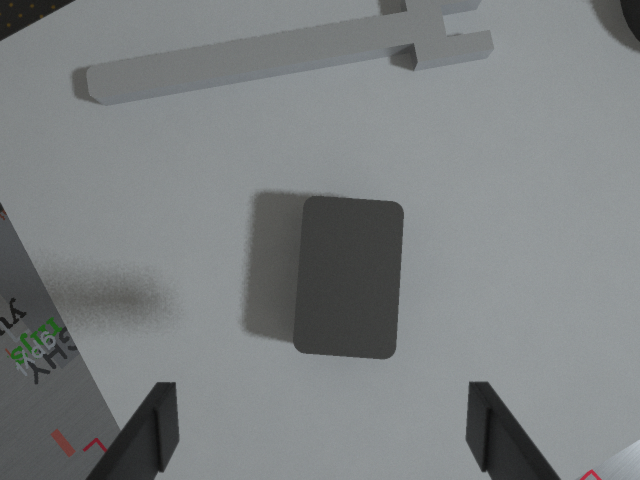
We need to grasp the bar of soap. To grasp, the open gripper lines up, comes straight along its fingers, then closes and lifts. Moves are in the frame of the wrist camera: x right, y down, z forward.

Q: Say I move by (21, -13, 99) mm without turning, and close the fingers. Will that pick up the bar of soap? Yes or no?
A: Yes
